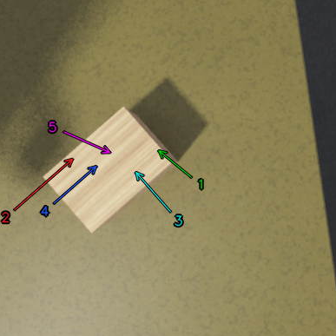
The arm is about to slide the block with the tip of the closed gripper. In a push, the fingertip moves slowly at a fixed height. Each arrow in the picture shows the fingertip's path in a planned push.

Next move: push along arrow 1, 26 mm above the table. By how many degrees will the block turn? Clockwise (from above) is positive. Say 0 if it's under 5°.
-17
